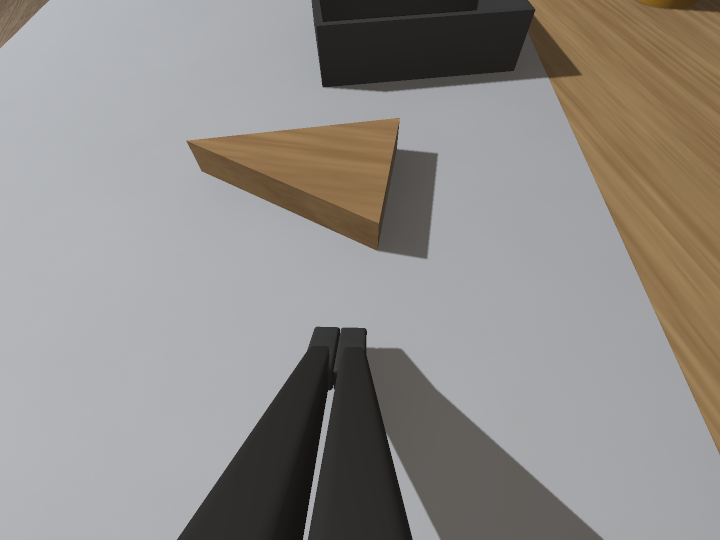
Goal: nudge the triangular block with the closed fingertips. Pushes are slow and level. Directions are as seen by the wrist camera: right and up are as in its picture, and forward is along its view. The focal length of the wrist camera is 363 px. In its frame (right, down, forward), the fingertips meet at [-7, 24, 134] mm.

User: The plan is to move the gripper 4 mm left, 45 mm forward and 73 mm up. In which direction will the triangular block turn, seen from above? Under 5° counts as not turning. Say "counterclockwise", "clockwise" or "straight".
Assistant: counterclockwise

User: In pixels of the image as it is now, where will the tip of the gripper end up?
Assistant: [336, 172]

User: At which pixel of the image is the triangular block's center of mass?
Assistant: [321, 172]
